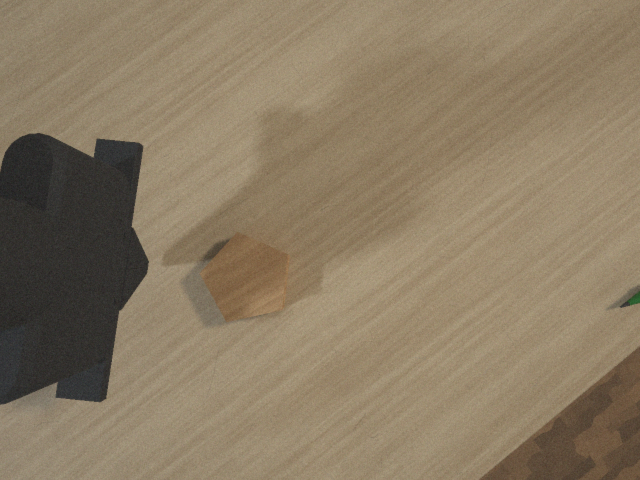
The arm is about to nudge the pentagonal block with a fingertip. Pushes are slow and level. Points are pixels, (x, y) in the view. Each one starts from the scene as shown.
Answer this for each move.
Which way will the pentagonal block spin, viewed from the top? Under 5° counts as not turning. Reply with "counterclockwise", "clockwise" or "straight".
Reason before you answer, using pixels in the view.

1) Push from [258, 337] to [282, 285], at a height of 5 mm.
Center of mass: [249, 277]
Looking along the push, its line passes 21 mm right of the center of mass.
Pushing on the right turns it counterclockwise.
Answer: counterclockwise

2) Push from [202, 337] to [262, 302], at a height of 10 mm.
Center of mass: [249, 277]
Looking along the push, its line passes 18 mm right of the center of mass.
Pushing on the right turns it counterclockwise.
Answer: counterclockwise

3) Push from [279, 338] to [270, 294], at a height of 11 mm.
Center of mass: [249, 277]
Looking along the push, its line passes 12 mm right of the center of mass.
Pushing on the right turns it counterclockwise.
Answer: counterclockwise

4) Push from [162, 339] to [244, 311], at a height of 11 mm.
Center of mass: [249, 277]
Looking along the push, its line passes 19 mm right of the center of mass.
Pushing on the right turns it counterclockwise.
Answer: counterclockwise

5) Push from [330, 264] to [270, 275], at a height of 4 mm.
Center of mass: [249, 277]
Looking along the push, its line passes 1 mm left of the center of mass.
That leaves almost no lever to turn it.
Answer: straight
